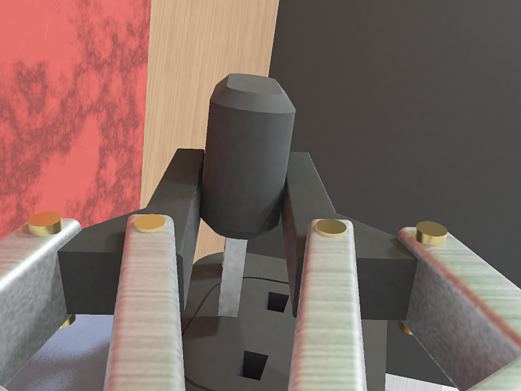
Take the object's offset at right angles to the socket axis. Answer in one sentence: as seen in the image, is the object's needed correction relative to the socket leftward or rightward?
Its needed correction is rightward.
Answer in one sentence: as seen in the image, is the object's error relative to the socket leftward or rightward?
Its error is leftward.
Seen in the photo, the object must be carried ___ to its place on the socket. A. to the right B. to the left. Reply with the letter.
A
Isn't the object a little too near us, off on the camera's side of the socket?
No
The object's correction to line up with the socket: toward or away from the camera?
Toward
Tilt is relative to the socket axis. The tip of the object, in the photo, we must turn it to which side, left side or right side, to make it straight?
right
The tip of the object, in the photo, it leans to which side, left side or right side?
left
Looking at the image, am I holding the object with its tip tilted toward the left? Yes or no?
Yes
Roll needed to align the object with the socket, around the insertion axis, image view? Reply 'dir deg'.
cw 15
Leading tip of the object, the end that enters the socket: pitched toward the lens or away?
Toward the lens
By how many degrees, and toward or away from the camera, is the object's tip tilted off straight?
4 degrees, toward the camera.
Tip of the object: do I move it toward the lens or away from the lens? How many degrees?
Away from the lens, 4°
